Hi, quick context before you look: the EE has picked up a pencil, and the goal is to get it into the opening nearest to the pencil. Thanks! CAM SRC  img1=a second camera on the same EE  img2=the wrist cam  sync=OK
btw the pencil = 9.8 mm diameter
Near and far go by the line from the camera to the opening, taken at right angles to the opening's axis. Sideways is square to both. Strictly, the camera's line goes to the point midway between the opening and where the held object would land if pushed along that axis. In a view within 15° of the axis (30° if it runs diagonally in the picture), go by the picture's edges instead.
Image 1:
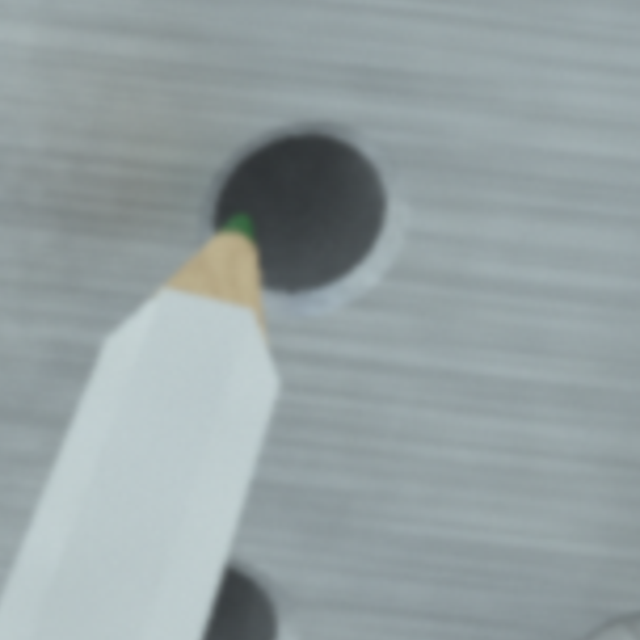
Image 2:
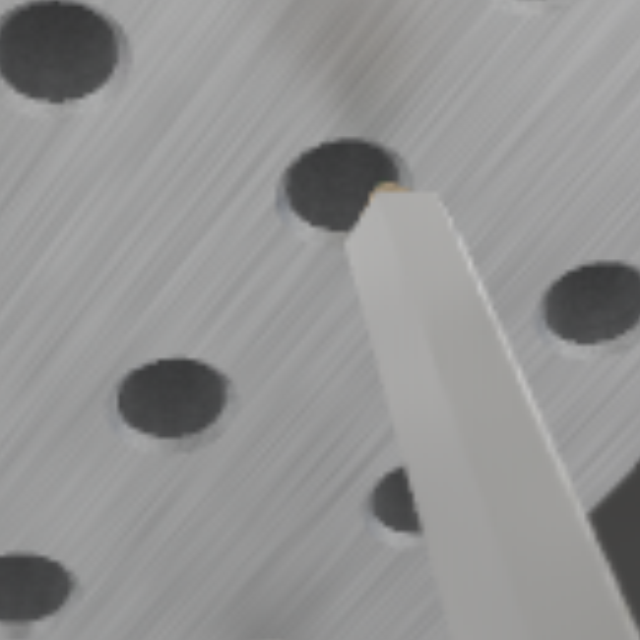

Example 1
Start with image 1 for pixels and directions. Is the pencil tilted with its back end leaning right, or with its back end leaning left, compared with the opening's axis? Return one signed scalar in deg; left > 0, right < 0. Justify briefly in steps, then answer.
Leading end at [242, 221]
30 mm back along its center line: [143, 499]
If it were straight, that would be at [351, 423]
The difference has a component of 220.6 px left
At about 20.09 px/mm, that's 220.6 / 20.09 = 11.0 mm
Its back end leans asin(11.0 / 30) = 22° that way, so its leading end points right
So: +22

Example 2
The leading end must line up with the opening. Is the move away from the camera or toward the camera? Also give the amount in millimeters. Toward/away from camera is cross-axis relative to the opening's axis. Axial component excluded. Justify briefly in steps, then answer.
Image 1: leading end at [242, 221], opening at [303, 220]
Image 2: leading end at [383, 185], opening at [345, 194]
Let g be the gap along the axis, d the offset away from image 1's camera, and s the offset to the right in image 1
s ≈ -3.1 mm
In image 1 it looks -1.8 mm out along the axis: 0.39 g + 0.92 d + 0.02 s = -1.8
In image 2 it looks -0.2 mm out along the axis: 0.63 g - 0.03 d + 0.78 s = -0.2
Solving: g = 3.4 mm, d = -3.3 mm
So: 3.3 mm away
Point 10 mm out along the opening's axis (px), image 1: [338, 278]
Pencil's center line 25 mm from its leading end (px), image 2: [417, 279]
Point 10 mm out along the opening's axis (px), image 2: [357, 265]
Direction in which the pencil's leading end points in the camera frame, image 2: [-0.13, -0.20, 0.97]
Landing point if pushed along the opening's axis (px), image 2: [378, 162]
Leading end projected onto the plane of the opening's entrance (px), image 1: [232, 202]
